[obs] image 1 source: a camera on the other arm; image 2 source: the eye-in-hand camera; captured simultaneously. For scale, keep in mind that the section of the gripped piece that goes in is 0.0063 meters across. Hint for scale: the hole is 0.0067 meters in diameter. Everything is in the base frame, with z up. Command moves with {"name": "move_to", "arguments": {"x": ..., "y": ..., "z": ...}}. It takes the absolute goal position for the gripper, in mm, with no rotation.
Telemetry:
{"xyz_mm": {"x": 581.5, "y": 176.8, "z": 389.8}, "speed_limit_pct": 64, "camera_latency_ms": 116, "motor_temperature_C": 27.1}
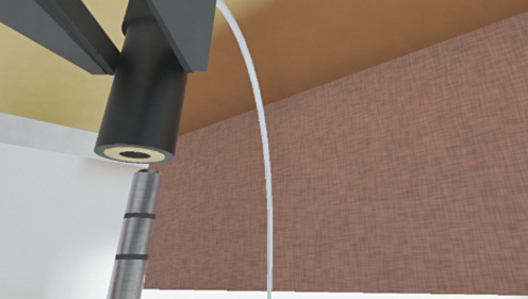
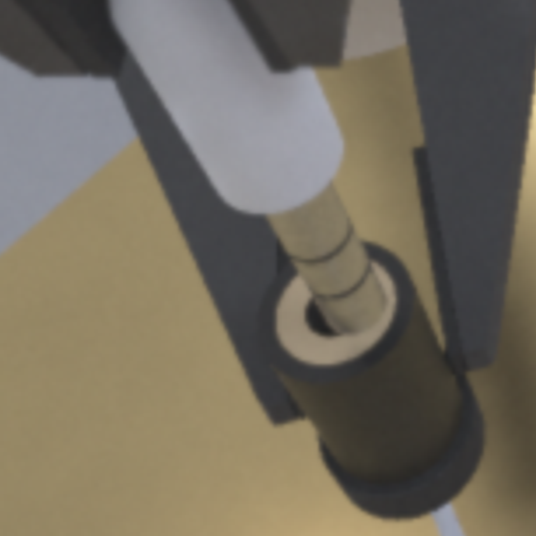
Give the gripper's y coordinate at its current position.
176.8
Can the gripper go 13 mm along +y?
{"name": "move_to", "arguments": {"x": 581.5, "y": 189.8, "z": 389.8}}
